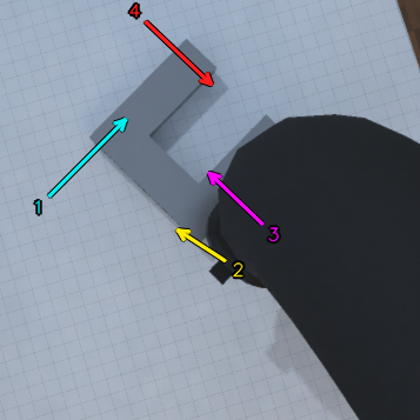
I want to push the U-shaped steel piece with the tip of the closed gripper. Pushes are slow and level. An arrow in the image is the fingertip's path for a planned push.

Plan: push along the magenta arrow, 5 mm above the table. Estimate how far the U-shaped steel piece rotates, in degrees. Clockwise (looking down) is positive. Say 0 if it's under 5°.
0
